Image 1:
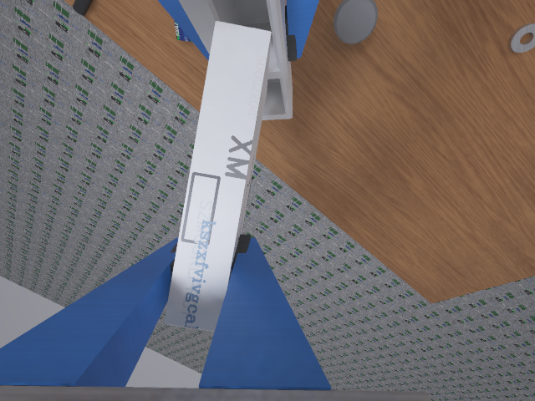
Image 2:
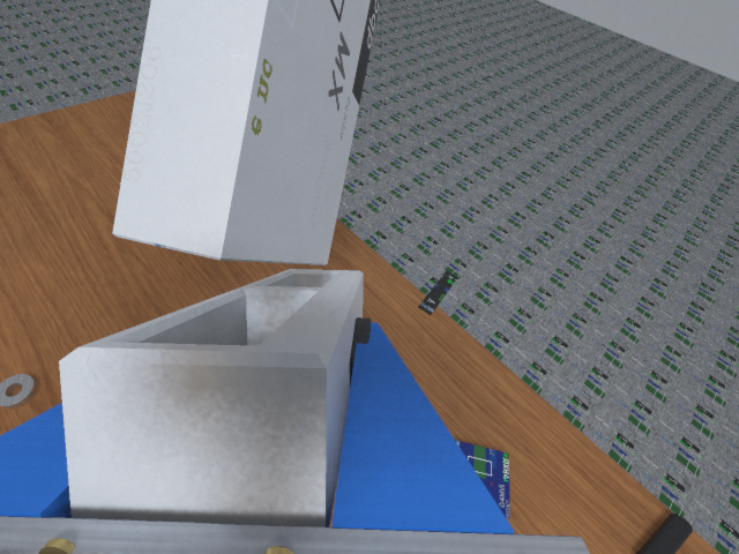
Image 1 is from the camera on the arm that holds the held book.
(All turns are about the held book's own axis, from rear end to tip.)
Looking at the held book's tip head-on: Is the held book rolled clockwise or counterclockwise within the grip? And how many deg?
Counterclockwise, 3.2°

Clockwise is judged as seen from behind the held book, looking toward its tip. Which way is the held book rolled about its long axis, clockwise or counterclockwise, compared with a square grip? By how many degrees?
Clockwise, 3.2°

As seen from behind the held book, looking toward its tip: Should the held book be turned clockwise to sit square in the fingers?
No

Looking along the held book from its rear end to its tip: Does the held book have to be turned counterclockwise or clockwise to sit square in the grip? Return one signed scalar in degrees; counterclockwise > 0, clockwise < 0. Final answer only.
3.2
